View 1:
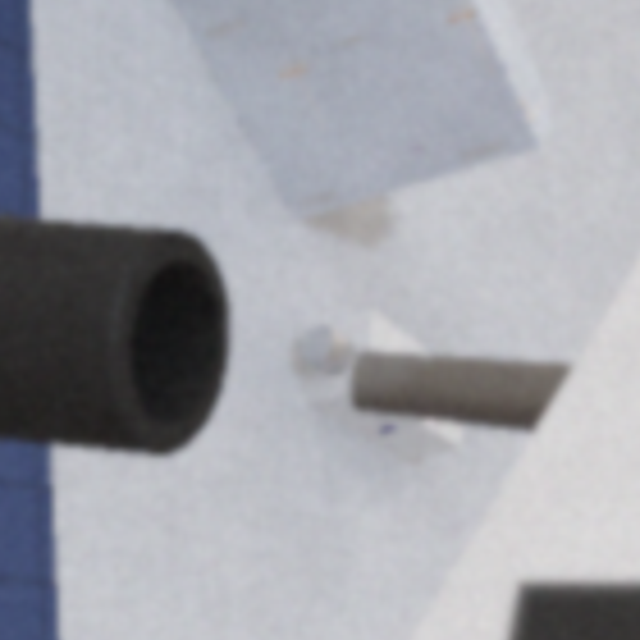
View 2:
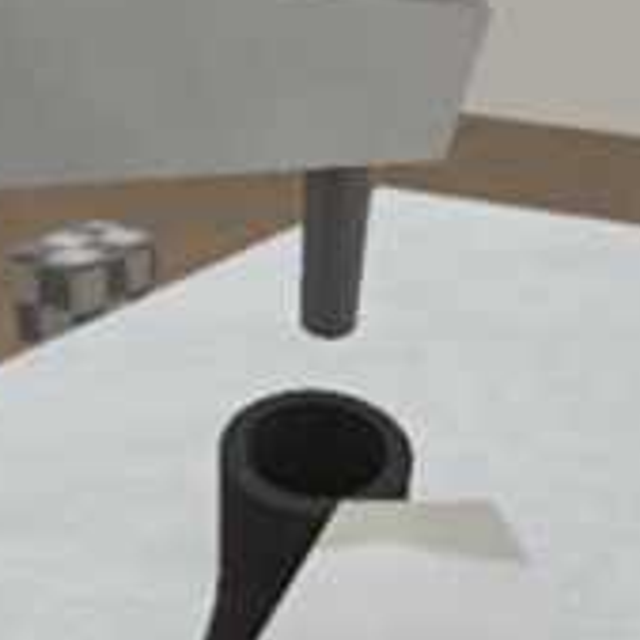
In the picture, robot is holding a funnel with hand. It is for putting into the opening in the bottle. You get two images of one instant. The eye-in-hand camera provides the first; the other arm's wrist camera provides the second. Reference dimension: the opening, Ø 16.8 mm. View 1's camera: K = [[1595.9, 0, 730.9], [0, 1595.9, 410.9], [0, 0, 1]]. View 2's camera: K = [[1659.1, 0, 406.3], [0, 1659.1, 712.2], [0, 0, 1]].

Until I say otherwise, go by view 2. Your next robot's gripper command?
It's lined up and straight, so push it straight in.
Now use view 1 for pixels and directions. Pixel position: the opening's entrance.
[177, 343]
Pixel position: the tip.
[363, 381]
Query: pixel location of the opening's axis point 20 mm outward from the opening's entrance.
[367, 360]
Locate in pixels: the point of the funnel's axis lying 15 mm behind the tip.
[510, 394]
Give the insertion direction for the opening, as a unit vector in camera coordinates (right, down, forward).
[-0.98, -0.09, 0.18]
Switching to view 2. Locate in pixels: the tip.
[328, 322]
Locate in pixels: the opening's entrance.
[316, 449]
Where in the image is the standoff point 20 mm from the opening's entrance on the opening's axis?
[326, 304]
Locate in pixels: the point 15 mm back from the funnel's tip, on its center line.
[336, 196]
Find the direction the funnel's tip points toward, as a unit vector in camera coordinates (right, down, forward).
[-0.09, 0.65, 0.76]
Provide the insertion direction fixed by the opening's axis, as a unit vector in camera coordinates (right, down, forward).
[-0.09, 0.65, 0.76]
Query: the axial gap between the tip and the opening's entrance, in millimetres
19.4 mm
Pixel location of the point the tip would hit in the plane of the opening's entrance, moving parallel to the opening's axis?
[318, 461]
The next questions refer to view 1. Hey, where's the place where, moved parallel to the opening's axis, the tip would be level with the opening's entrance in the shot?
[180, 364]
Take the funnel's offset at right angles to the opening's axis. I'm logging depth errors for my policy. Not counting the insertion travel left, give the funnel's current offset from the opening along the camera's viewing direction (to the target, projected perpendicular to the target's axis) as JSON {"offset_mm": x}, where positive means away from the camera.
{"offset_mm": 0.9}
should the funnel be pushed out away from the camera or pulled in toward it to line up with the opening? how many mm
pulled in toward the camera, 0.9 mm
